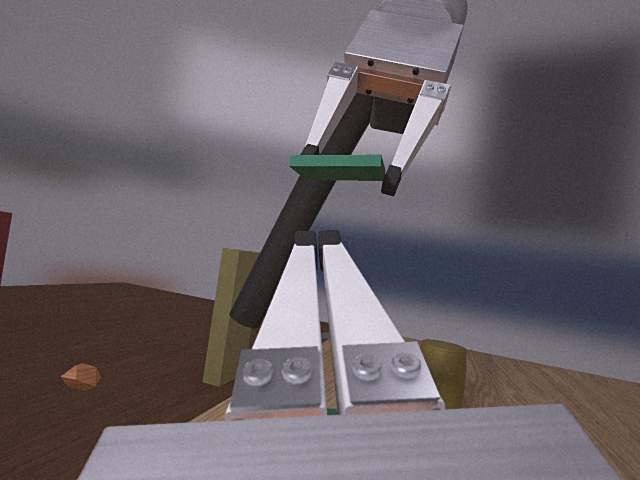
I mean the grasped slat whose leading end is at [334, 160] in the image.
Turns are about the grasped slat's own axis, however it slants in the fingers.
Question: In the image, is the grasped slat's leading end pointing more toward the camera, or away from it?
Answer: toward

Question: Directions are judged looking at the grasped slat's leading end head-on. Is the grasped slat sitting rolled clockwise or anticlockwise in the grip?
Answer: anticlockwise

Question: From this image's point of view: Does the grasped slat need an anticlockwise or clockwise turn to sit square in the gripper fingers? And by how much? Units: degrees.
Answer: clockwise, 15°

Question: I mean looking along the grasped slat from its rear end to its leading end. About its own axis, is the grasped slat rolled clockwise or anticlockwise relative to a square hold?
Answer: clockwise
